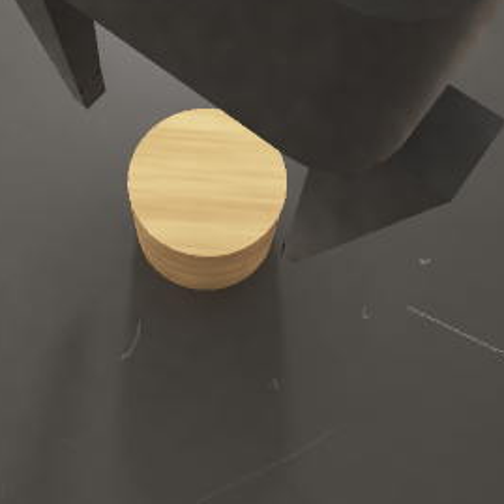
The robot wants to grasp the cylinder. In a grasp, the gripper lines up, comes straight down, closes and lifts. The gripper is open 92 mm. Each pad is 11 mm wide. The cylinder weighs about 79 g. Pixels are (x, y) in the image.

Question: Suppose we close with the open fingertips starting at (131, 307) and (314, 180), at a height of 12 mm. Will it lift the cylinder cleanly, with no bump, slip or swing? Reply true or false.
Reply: true
